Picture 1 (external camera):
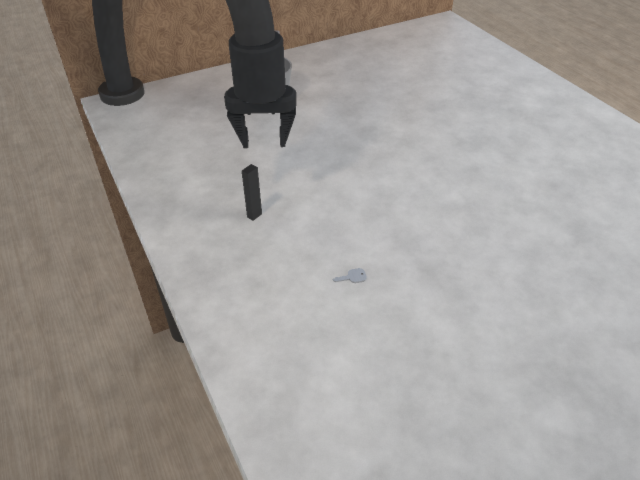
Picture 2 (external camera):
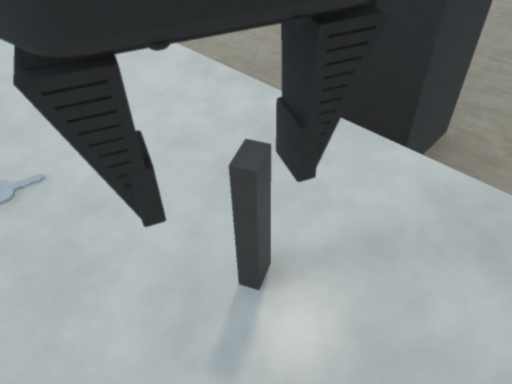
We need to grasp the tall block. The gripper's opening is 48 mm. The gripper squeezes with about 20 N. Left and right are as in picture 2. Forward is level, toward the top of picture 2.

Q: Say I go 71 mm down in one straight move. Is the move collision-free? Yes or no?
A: Yes
